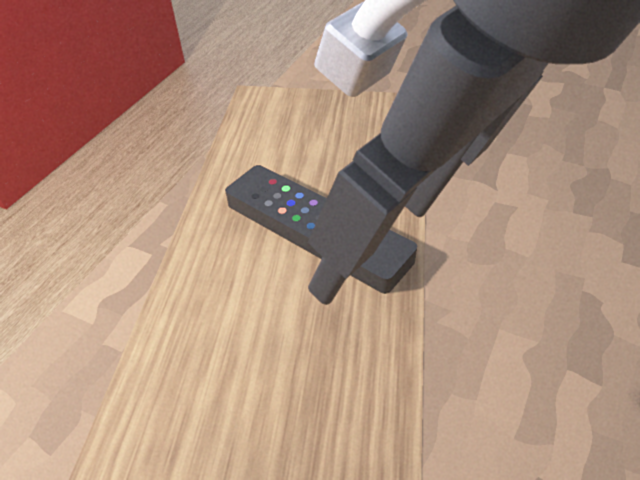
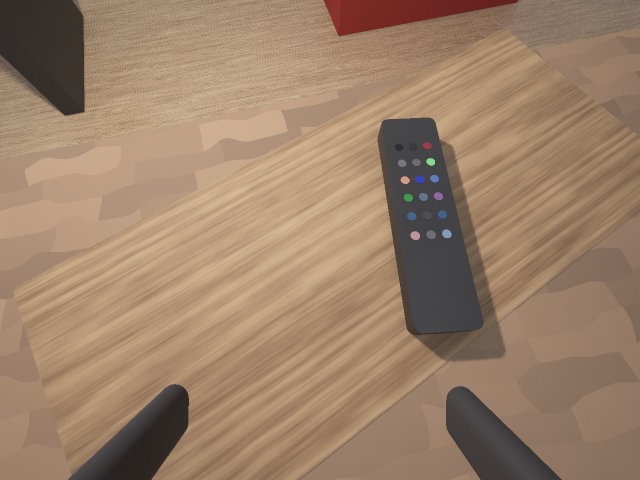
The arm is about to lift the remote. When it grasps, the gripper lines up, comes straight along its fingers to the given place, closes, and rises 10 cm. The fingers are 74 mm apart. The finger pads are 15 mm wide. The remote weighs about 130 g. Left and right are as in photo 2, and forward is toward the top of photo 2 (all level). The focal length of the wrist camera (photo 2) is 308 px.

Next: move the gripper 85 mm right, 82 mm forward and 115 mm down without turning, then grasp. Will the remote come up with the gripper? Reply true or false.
true
